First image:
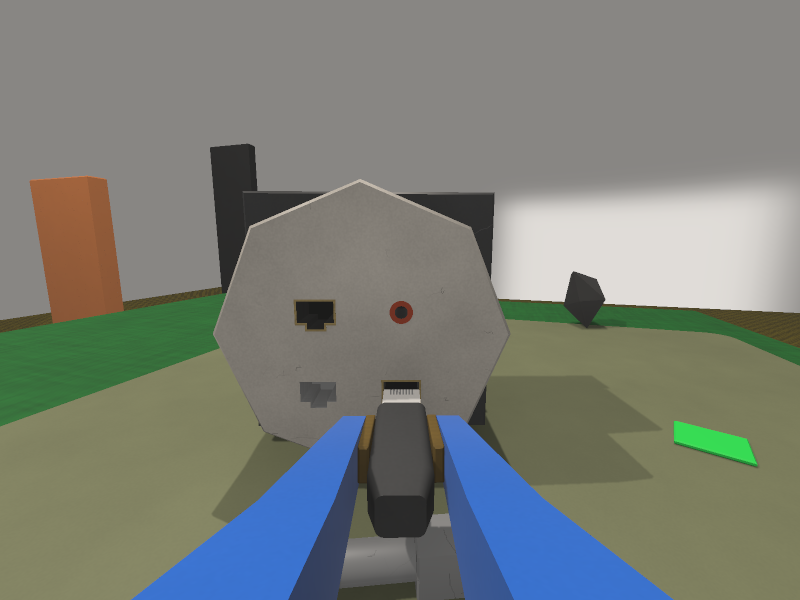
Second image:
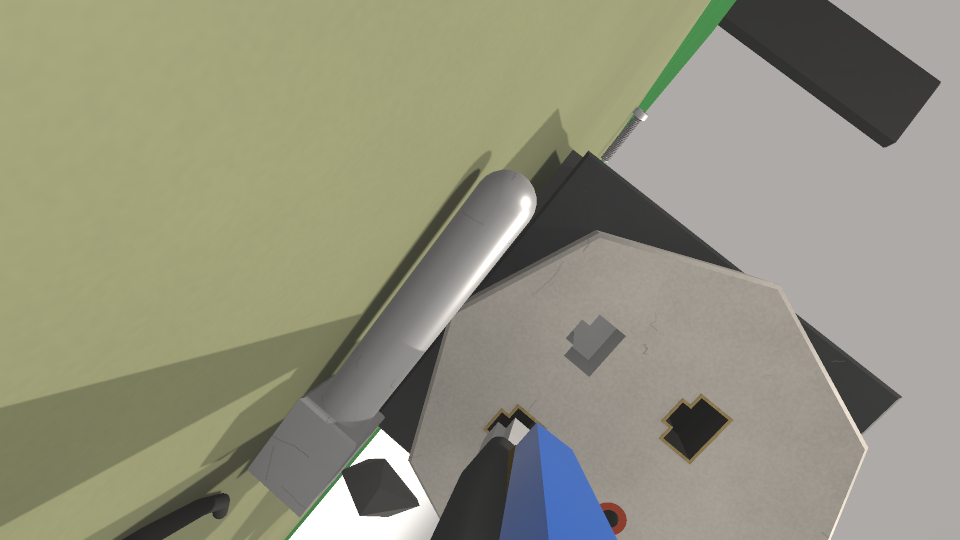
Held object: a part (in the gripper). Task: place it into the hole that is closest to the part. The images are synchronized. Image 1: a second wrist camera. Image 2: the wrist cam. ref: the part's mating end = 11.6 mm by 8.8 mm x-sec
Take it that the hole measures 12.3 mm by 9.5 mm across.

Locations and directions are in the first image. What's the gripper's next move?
It's lined up and straight, so slide it straight in.
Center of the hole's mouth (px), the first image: (401, 391)
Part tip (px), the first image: (401, 398)
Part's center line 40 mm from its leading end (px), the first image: (400, 483)
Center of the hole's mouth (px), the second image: (513, 437)
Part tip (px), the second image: (510, 445)
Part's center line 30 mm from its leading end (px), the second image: (489, 516)
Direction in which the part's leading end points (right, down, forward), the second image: [0.18, -0.09, 0.98]
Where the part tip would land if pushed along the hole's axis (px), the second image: (513, 437)
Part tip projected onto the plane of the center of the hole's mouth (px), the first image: (401, 392)
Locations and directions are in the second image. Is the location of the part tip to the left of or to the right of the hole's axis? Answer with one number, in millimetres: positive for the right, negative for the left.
0
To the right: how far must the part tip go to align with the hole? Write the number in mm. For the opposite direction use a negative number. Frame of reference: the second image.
0
